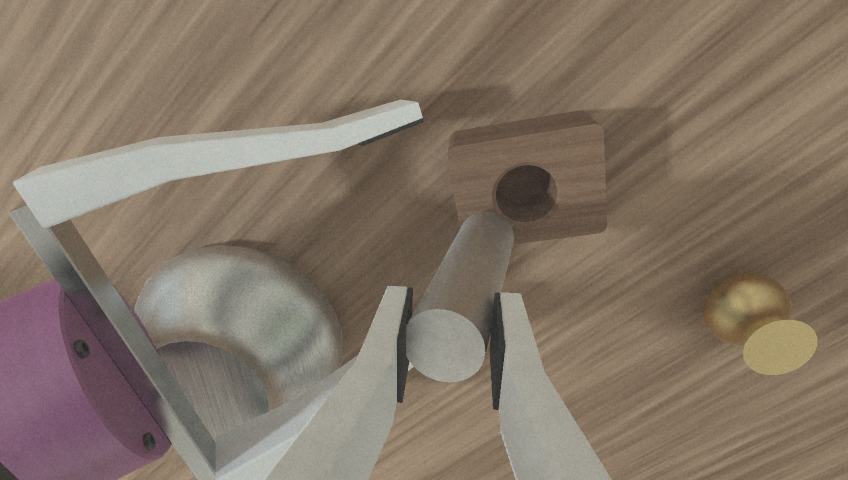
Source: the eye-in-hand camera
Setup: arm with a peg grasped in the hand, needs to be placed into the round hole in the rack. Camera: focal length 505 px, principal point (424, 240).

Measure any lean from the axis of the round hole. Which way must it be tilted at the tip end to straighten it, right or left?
left
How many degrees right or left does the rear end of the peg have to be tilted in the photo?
8.8° right.
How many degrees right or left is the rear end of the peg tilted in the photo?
8.8° left.
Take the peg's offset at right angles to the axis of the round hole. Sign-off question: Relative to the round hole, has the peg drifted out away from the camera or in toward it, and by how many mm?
Out away from the camera, 10.8 mm
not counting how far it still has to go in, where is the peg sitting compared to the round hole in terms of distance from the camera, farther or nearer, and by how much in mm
farther, 10.8 mm
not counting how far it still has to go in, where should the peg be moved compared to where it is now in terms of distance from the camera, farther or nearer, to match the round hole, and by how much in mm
nearer, 10.8 mm
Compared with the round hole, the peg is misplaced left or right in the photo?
Left
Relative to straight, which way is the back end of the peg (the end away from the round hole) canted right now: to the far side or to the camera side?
Camera side
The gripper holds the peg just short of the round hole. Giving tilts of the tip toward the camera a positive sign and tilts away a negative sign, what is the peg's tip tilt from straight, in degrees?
-6.1°
